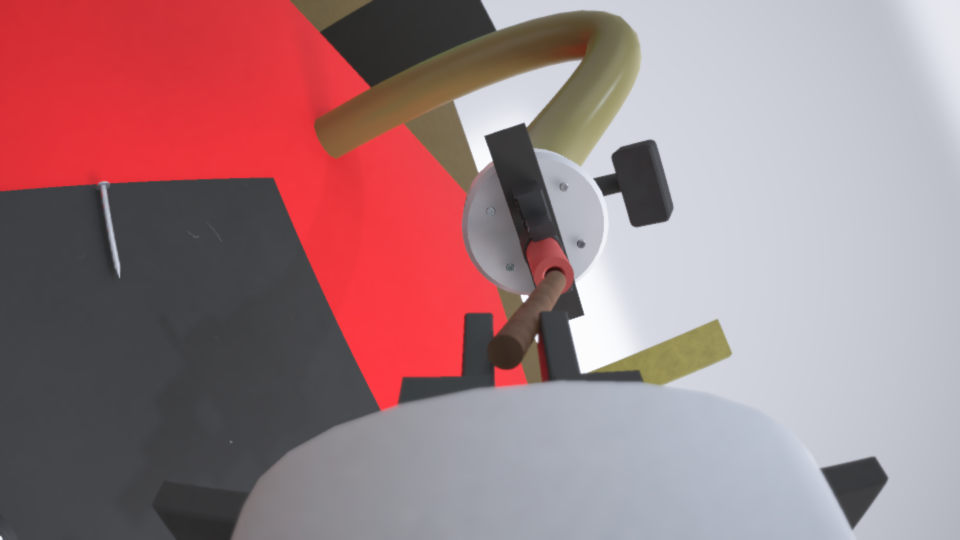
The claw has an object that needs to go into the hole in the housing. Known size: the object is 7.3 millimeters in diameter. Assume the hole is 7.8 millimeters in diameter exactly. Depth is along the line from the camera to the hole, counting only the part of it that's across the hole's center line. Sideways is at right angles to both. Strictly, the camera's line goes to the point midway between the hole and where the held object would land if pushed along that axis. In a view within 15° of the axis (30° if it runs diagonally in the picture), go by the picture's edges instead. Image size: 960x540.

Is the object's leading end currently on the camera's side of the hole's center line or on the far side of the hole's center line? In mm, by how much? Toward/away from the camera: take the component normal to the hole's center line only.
Camera's side, 7 mm
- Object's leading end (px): (555, 281)
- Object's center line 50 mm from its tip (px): (529, 318)
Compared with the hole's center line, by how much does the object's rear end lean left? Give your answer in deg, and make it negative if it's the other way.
+11
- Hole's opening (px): (554, 276)
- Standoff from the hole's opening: 27 mm
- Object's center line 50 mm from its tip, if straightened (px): (580, 340)
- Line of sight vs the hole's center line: 18°
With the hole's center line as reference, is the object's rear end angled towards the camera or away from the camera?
Towards
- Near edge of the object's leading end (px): (551, 271)
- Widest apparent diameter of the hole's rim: 20 px
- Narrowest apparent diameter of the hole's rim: 19 px
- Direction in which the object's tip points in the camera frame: [0.26, -0.16, 0.95]
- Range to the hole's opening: 20.5 cm
